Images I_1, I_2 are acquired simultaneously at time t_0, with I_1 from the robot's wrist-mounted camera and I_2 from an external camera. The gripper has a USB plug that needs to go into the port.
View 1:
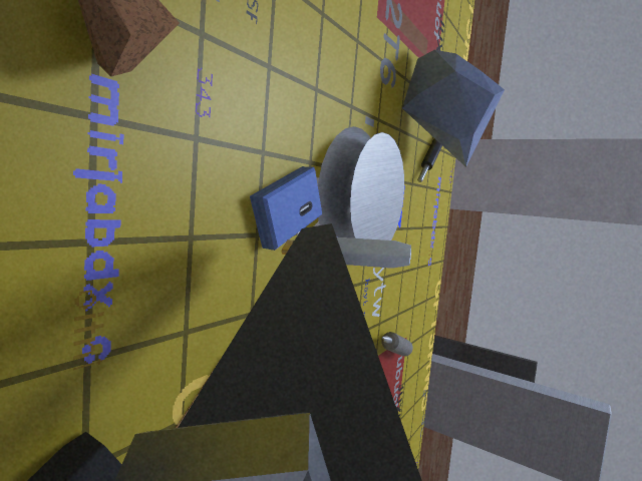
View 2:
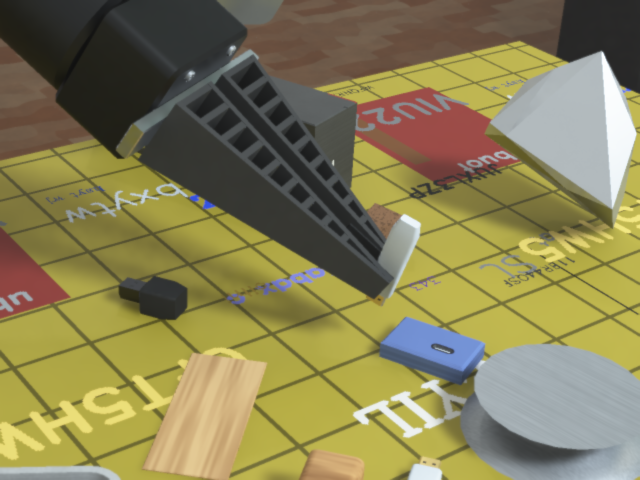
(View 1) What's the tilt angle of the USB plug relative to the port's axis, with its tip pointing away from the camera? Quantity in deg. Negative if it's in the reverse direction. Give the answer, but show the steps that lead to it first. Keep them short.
If it were straight, the USB plug would be seen about 52° from end-on
It's seen about 70° from end-on
Its rear end leans 70 - 52 = 18° farther from the camera, so its tip points closer to the camera
=> -18
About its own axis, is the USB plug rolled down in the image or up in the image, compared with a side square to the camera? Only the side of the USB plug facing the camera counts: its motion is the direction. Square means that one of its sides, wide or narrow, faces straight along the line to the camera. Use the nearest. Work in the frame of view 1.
down
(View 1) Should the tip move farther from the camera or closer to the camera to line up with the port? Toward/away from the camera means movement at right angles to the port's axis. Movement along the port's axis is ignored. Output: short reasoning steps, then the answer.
View 1: tip at [284, 246], port at [305, 208]
View 2: tip at [374, 301], port at [442, 348]
Let g be the gap along the axis, d the offset away from view 1's camera, and s the offset downward in view 1
s ≈ 17.1 mm
In view 1 it looks -6.6 mm out along the axis: 0.82 g + 0.58 d - 0.03 s = -6.6
In view 2 it looks 16.4 mm out along the axis: 0.83 g - 0.43 d - 0.35 s = 16.4
Solving: g = 12.4 mm, d = -28.1 mm
=> farther
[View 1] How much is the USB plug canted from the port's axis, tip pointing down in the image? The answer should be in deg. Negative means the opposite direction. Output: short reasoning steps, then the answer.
Tip at [284, 246]
30 mm back along its center line: [361, 252]
If it were straight, that would be at [352, 258]
The difference has a component of 6.8 px up in the image
At about 2.8 px/mm, that's 6.8 / 2.8 = 2.4 mm
Its rear end leans asin(2.4 / 30) = 5° that way, so its tip points down in the image
=> 5
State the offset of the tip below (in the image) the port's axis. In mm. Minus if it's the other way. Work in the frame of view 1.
17.1
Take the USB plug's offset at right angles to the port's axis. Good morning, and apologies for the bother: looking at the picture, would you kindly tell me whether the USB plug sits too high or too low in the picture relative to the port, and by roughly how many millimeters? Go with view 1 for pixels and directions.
Too low, by 17.1 mm
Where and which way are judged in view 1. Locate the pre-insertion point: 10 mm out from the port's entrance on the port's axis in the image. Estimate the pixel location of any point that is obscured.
[324, 210]
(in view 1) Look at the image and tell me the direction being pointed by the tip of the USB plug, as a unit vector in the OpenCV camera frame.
[-0.97, -0.06, 0.25]
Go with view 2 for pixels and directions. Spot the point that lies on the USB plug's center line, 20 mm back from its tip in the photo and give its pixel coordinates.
[389, 268]
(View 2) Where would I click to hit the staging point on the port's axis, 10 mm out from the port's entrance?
[445, 328]
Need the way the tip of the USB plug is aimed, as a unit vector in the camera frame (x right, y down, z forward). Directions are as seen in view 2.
[-0.28, 0.71, 0.65]
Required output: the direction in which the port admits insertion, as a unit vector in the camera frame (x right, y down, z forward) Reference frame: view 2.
[-0.05, 0.87, 0.49]
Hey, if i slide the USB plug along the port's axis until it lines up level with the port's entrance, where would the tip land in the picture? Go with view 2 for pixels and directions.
[372, 325]
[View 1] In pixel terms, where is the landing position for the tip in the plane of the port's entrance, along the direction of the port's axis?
[260, 242]
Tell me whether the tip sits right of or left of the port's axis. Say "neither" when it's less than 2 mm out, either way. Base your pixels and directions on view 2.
left
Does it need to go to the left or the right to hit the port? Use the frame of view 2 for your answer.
right
